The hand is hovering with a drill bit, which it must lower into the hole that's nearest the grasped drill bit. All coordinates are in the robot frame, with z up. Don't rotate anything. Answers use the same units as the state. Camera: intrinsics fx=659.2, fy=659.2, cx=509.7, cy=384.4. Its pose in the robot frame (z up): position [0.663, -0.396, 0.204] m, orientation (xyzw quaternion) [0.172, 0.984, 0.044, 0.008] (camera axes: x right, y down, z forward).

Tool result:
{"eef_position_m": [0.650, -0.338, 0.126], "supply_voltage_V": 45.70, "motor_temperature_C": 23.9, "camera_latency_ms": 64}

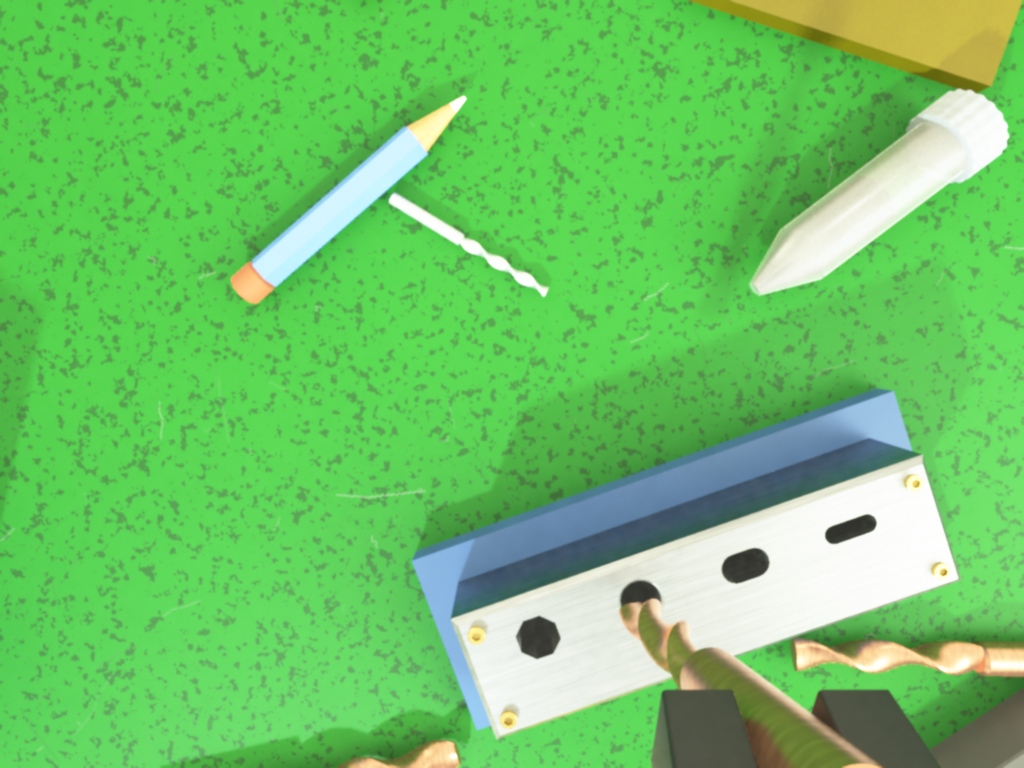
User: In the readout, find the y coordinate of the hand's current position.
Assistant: -0.338
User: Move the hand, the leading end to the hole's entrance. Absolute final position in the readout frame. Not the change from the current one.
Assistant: [0.648, -0.335, 0.114]
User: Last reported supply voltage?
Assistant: 45.70 V
